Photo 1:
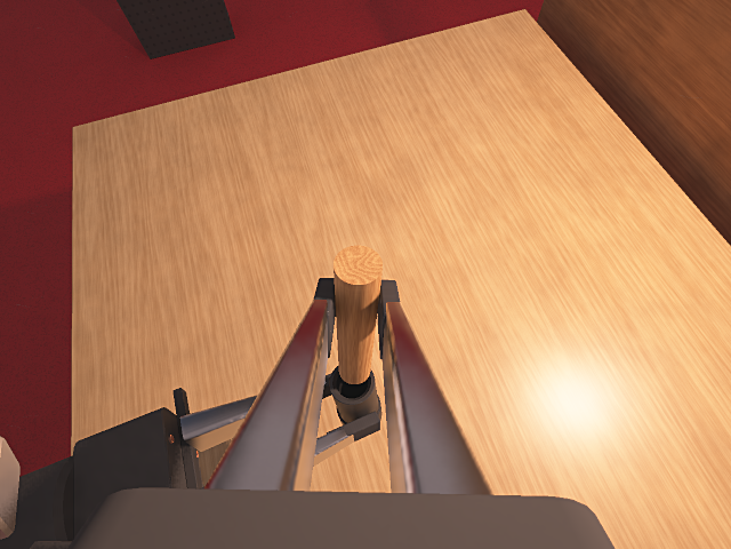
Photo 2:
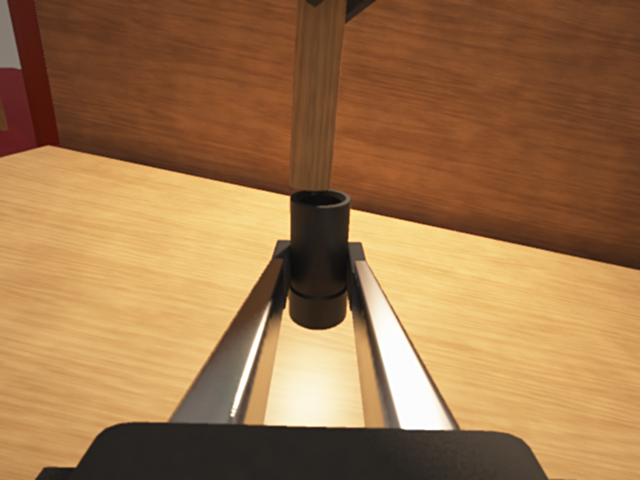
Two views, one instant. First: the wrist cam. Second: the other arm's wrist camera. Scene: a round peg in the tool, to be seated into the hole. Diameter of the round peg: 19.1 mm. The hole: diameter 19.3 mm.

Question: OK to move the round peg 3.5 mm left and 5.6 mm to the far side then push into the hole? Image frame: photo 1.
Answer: Not yet. That move goes the wrong way. Tilt the round peg's tail end 6° left and 2° to the far side, pivoting on its tip. Shift the round peg 3.5 mm left and 5.6 mm to the near side. Then slide it straight in.
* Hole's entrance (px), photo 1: (351, 381)
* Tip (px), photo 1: (354, 369)
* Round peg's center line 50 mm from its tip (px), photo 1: (355, 330)
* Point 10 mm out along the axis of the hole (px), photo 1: (350, 375)
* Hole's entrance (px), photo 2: (320, 197)
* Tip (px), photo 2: (309, 186)
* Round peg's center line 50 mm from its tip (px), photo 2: (317, 64)
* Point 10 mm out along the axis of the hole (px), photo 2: (321, 175)
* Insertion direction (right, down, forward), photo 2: [-0.02, 0.90, 0.44]
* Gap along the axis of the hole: 3.7 mm
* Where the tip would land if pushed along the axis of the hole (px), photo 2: (309, 194)
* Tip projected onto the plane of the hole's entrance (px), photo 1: (355, 371)
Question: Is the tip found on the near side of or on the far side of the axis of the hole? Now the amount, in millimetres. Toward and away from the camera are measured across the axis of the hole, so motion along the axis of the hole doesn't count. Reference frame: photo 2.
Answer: Far side, 4.4 mm
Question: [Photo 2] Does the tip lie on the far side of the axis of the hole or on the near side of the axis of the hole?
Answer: Far side
